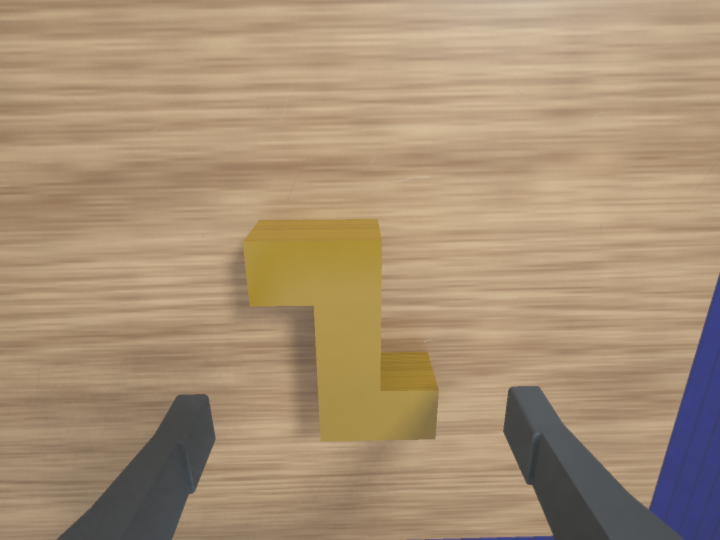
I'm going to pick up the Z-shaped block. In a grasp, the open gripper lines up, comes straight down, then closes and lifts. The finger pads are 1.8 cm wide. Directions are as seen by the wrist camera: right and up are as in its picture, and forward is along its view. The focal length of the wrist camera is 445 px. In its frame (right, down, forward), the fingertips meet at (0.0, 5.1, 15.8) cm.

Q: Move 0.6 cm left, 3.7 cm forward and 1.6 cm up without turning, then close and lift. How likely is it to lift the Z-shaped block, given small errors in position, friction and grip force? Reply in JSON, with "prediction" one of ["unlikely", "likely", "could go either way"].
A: {"prediction": "could go either way"}

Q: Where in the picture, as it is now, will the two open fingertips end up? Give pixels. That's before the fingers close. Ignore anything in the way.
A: (227, 353) and (464, 347)

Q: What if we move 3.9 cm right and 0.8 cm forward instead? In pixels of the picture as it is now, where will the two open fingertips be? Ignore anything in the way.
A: (324, 410) and (602, 403)

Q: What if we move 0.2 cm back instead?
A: (210, 419) and (507, 412)

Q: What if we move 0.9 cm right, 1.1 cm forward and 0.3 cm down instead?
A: (244, 417) and (518, 410)

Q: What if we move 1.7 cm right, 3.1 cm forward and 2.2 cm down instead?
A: (277, 445) and (522, 438)

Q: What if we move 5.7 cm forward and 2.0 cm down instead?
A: (251, 421) and (466, 415)

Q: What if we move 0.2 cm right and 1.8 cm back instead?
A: (199, 436) and (530, 427)

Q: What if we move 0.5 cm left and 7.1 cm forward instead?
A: (248, 372) and (450, 367)

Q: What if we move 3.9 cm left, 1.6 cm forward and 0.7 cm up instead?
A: (127, 384) and (392, 378)
